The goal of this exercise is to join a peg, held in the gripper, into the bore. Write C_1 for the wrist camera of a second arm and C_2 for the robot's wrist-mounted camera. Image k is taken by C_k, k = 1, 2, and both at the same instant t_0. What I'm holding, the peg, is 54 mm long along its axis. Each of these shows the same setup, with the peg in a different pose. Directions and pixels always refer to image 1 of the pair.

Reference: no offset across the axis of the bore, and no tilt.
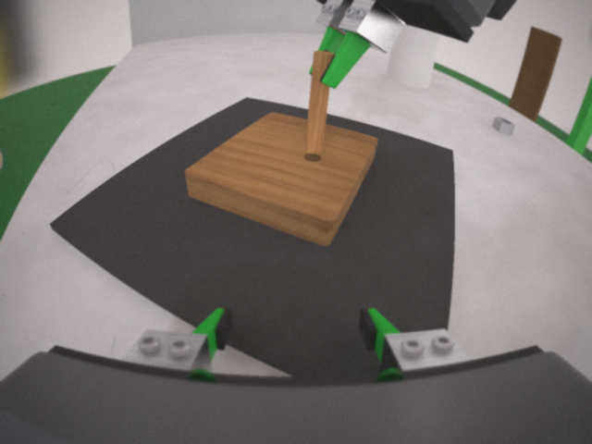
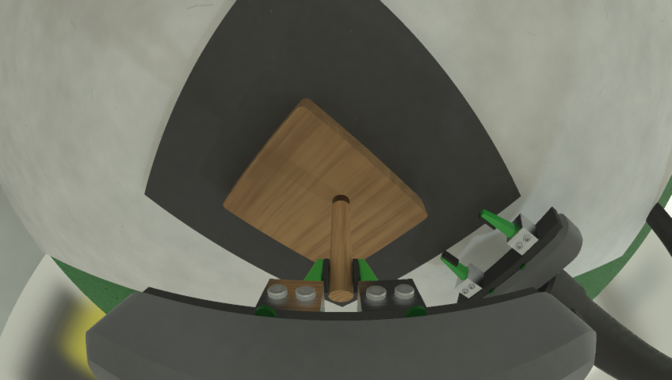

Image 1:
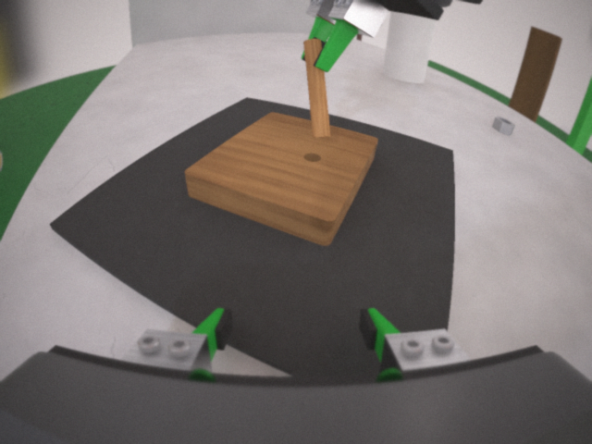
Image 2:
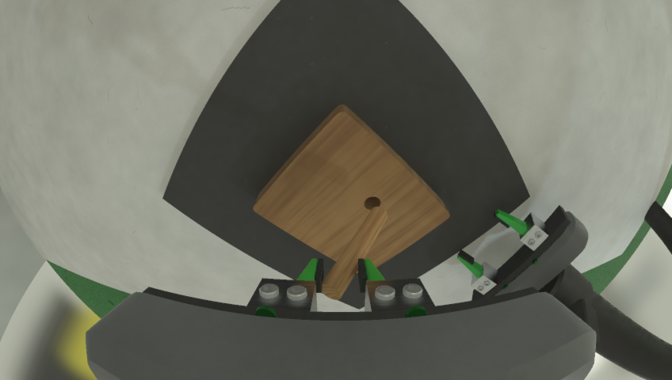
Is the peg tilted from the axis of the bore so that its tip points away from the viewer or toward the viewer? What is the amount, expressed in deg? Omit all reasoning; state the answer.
26° toward
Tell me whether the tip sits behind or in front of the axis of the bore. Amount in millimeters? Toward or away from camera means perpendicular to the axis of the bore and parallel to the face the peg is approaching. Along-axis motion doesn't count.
0.4 mm in front
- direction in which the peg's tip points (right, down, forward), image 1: [0.09, 0.96, 0.25]

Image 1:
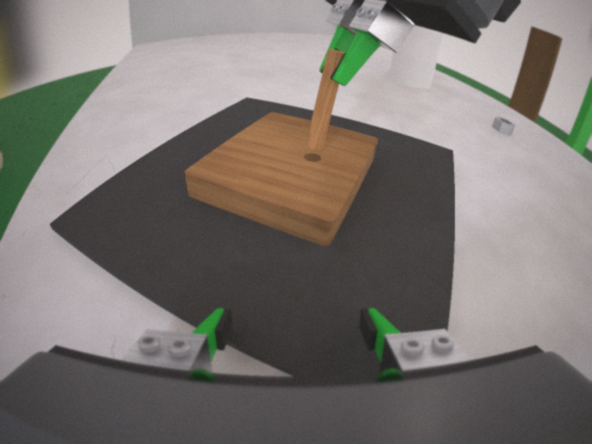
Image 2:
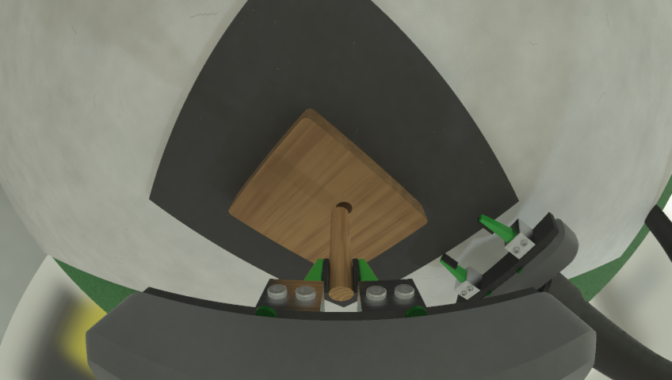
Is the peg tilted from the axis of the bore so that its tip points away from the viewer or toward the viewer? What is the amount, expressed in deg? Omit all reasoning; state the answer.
2° toward
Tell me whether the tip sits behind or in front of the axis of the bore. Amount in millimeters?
2.6 mm behind
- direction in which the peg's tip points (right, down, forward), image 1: [-0.19, 0.76, 0.63]

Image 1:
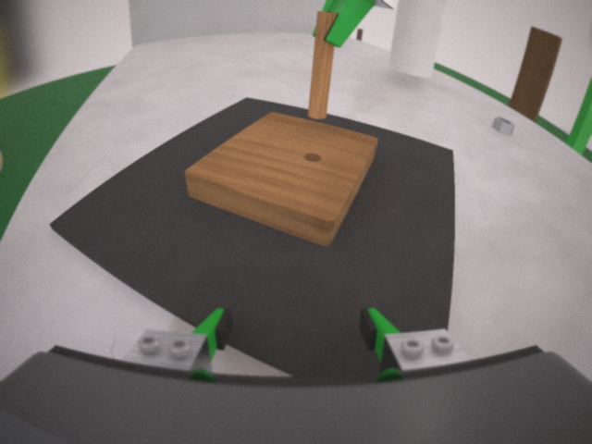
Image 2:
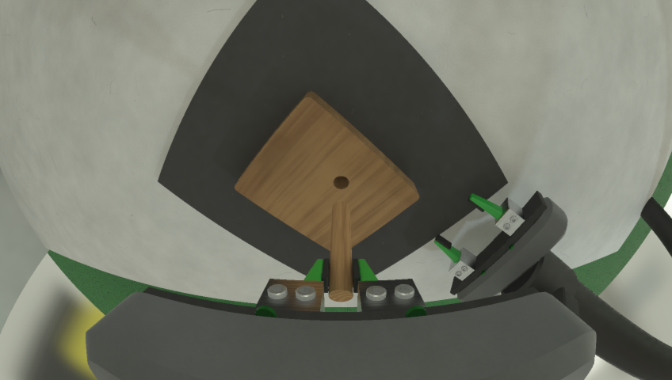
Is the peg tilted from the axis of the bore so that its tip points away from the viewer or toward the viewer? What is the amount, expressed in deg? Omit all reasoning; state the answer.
0°
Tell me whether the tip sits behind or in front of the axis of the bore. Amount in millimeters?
0.0 mm
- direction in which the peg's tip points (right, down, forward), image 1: [-0.07, 0.75, 0.65]
